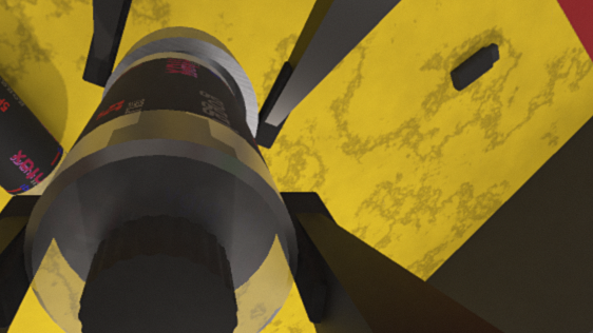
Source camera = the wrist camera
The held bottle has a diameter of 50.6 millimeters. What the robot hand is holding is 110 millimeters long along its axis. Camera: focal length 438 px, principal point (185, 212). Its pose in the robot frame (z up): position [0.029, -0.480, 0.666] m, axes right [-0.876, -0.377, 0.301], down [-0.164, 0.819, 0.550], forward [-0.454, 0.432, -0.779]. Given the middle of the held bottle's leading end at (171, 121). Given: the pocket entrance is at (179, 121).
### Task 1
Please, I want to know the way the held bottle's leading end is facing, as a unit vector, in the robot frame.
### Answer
[-0.31, 0.00, -0.95]
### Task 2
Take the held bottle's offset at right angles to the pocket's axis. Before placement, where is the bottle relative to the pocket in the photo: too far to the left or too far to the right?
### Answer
It's too far to the left.
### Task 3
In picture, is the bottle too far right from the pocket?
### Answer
No
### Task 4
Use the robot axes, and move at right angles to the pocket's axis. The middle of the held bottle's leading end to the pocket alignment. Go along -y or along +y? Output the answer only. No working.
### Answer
+y
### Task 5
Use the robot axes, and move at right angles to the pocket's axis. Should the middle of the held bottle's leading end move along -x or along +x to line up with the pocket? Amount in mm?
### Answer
-x, 4 mm
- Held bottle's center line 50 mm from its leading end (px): (167, 172)
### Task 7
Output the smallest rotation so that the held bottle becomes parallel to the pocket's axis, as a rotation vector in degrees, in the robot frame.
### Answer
[0, 0, 0]
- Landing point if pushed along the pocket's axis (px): (171, 112)
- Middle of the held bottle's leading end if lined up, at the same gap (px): (179, 130)
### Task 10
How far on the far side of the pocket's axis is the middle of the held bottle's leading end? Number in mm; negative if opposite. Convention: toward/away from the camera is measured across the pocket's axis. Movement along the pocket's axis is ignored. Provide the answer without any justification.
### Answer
-3
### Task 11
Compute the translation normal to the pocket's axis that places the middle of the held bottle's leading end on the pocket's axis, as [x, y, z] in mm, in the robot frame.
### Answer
[-4.0, 2.2, 1.3]
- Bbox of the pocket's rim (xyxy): [112, 50, 246, 182]
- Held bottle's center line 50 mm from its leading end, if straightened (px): (167, 172)
